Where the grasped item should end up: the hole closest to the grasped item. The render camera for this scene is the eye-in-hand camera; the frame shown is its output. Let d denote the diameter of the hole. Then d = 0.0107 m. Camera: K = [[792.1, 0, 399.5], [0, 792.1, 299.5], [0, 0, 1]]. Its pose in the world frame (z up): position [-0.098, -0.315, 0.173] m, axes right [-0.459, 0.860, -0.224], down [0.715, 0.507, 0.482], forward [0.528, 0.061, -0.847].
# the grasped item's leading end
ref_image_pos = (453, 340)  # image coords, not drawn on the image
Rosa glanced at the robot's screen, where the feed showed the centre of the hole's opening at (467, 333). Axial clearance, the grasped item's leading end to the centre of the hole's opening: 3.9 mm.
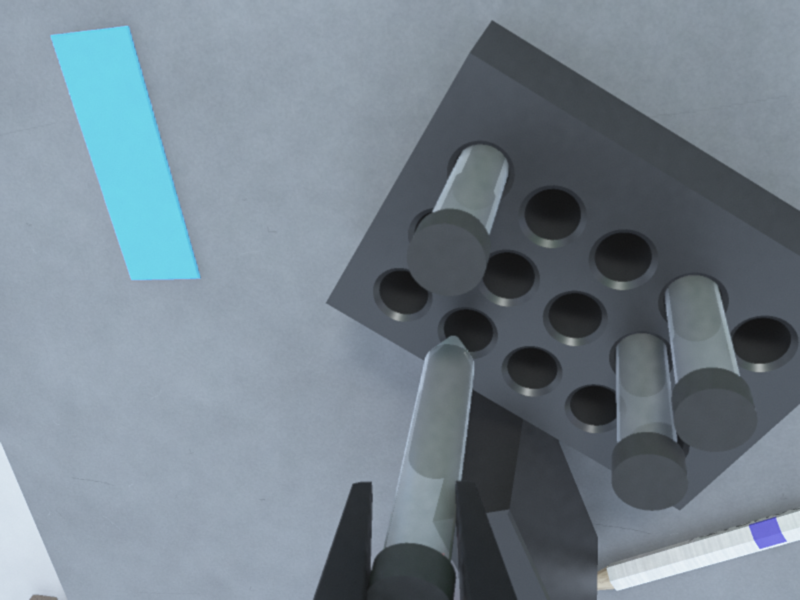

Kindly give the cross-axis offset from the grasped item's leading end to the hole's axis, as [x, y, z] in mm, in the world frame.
[-0.9, 2.2, 0.0]

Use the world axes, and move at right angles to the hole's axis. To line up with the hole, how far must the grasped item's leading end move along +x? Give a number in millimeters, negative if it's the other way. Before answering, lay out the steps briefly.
Move right ≈ 2.3 mm, along [-0.28, 0.96, 0.00]
Move farther from the camera ≈ -0.2 mm, along [0.96, 0.28, 0.00]
x: 2.3 × -0.28 + -0.2 × 0.96 = -0.8 mm
=> -0.8

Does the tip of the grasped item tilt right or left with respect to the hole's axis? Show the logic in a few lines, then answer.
Tip at (453, 340)
50 mm back along its center line: (423, 516)
If it were straight, that would be at (399, 512)
The difference has a component of 24.5 px right
At about 6.55 px/mm, that's 24.5 / 6.55 = 3.7 mm
Its rear end leans asin(3.7 / 50) = 4° that way, so its tip points left
=> left

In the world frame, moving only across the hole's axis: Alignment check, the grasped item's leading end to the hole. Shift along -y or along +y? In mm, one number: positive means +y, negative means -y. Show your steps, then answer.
Move right ≈ 2.3 mm, along [-0.28, 0.96, 0.00]
Move farther from the camera ≈ -0.2 mm, along [0.96, 0.28, 0.00]
y: 2.3 × 0.96 + -0.2 × 0.28 = 2.2 mm
=> 2.2

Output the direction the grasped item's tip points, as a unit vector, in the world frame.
[0.03, -0.07, -1.00]
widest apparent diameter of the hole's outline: 50 px
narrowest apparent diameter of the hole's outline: 42 px
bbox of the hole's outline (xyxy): [442, 311, 492, 354]
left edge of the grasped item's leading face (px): (447, 339)
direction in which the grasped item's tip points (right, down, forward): [0.15, -0.49, 0.86]
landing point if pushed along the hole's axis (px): (456, 331)
